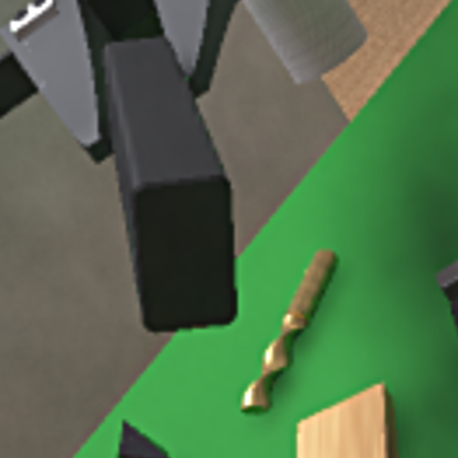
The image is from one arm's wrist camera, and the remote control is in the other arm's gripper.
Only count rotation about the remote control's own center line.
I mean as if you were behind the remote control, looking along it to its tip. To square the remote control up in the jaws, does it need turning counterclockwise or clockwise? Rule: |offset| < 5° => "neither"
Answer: clockwise
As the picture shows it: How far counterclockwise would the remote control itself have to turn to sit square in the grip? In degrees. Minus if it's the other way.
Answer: 30
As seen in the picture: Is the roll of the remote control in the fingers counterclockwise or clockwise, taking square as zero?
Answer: clockwise
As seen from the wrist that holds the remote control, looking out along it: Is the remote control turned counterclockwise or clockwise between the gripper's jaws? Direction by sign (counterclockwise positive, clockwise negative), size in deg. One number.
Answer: 30
